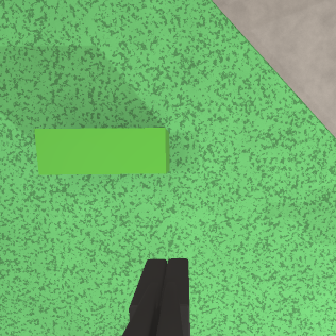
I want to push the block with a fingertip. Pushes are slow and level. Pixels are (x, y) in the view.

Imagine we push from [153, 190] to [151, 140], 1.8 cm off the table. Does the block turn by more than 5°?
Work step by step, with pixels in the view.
In the view, it goes mostly up.
The center of mass is at [110, 151].
The push's line passes right of the center of mass.
Pushing up, right of the center of mass, turns it counterclockwise.
Answer: Yes.
